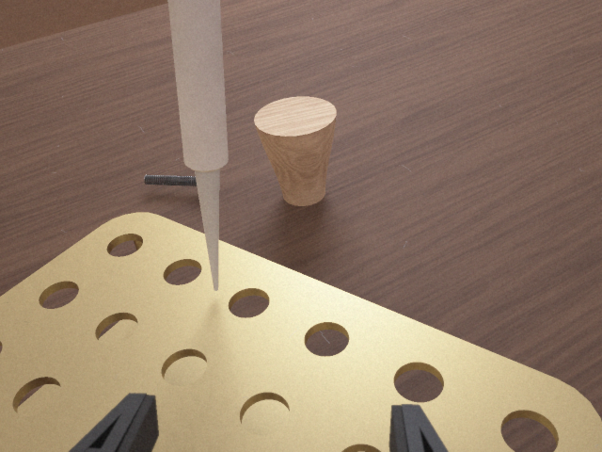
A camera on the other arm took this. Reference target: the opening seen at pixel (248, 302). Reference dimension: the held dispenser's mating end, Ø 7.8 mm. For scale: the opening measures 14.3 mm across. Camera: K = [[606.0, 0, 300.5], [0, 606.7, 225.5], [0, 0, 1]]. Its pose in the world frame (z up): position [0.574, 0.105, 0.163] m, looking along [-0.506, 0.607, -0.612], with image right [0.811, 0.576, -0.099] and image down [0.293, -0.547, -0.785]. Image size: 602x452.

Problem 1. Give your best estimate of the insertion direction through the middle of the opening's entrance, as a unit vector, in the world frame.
[0.00, 0.00, -1.00]
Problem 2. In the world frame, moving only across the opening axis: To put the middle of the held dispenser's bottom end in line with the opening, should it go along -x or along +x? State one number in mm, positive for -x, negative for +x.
-12
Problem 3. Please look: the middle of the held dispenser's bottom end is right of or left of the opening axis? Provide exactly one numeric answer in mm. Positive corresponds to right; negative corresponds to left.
-10
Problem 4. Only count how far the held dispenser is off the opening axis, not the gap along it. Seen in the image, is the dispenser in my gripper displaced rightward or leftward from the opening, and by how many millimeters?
Leftward, 10 mm
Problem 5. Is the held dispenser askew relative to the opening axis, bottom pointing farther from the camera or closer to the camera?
Closer
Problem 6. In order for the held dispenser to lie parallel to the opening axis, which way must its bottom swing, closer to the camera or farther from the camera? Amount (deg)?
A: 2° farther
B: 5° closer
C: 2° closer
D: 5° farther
A
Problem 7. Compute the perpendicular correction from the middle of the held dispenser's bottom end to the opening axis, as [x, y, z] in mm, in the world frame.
[12.1, 2.6, 0.0]
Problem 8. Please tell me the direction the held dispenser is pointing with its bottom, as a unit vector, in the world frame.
[-0.06, -0.12, -0.99]
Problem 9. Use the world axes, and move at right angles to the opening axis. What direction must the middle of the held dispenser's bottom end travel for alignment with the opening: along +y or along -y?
+y
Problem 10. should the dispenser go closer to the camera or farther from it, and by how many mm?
closer to the camera, 8 mm
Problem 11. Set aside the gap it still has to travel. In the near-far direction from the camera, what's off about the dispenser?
It's too far from the camera.
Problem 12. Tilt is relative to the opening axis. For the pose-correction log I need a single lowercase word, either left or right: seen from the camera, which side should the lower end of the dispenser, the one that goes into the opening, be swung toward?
right
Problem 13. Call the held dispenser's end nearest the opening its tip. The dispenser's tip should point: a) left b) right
b
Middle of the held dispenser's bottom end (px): (216,289)
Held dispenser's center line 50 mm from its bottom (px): (206,161)
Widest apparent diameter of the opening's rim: 42 px
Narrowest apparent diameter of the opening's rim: 29 px
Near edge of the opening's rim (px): (252,317)
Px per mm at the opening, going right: 3.0
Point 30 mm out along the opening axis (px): (234,234)
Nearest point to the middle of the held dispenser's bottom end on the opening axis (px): (247,297)
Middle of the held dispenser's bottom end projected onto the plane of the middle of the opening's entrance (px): (217,294)
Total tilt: 8°
